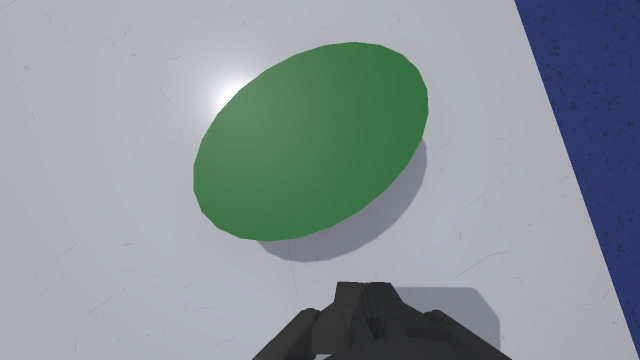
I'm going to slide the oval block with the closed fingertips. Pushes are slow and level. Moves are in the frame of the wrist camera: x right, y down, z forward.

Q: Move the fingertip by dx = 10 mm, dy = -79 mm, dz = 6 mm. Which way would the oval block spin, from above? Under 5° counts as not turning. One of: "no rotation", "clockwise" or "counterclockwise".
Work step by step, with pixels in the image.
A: The push goes from (363, 293) to (383, 115).
In the image, it goes mostly up.
The center of mass is at (313, 149).
The push's line passes right of the center of mass.
Pushing up, right of the center of mass, turns it counterclockwise.
Answer: counterclockwise
